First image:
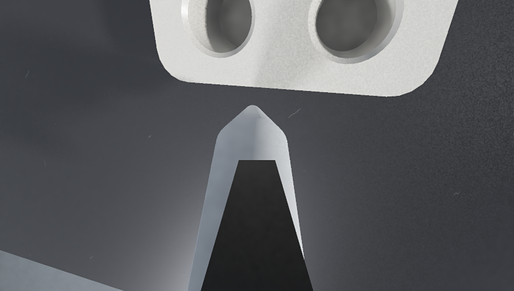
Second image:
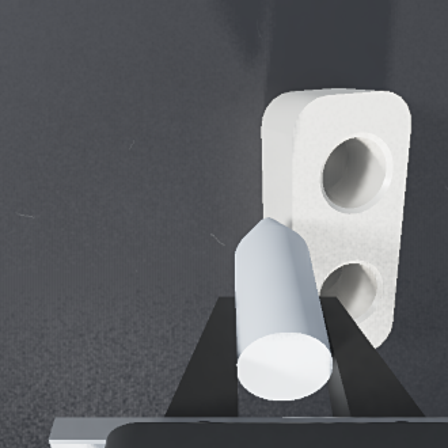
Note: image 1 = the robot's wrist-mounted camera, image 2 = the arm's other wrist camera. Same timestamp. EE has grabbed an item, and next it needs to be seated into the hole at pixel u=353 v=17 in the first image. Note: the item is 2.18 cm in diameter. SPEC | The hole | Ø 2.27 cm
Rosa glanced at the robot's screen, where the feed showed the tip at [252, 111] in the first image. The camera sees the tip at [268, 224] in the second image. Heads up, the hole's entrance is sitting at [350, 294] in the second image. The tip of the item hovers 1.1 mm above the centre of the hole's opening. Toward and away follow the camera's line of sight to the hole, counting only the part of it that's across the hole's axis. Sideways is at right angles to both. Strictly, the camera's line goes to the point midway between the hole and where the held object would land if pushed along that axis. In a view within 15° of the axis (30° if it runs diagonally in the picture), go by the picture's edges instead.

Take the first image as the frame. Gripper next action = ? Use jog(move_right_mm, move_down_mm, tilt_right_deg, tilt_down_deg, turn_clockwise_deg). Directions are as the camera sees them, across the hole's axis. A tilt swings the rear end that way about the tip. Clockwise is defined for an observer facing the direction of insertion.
jog(30.1, -30.3, -14, -16, 0)
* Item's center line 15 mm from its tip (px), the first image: [252, 137]
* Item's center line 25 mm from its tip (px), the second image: [273, 269]
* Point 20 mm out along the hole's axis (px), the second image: [378, 317]
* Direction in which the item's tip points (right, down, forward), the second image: [0.01, -0.64, 0.76]
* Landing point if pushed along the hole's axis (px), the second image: [266, 224]
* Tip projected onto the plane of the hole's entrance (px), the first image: [253, 110]
